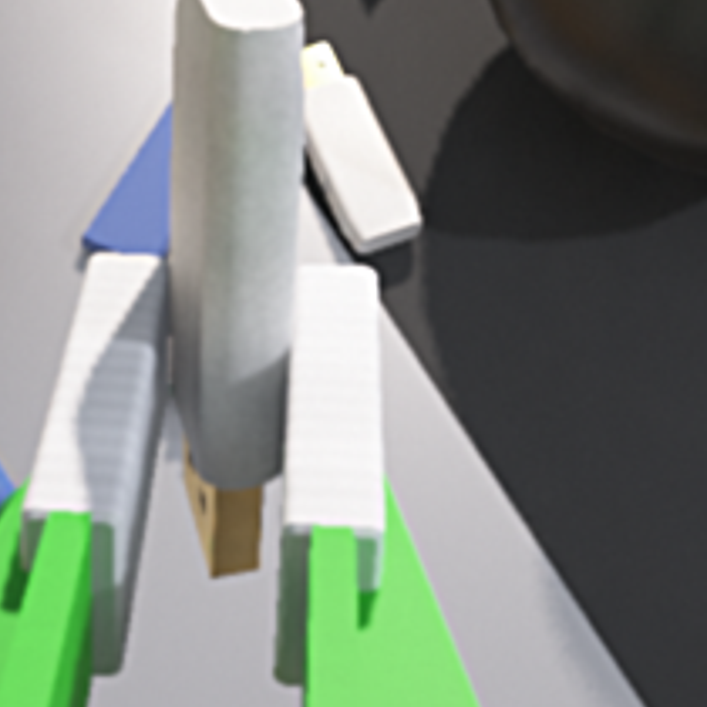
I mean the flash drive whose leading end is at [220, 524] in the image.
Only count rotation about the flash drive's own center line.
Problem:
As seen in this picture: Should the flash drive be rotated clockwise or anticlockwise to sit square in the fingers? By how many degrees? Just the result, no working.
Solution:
17° clockwise
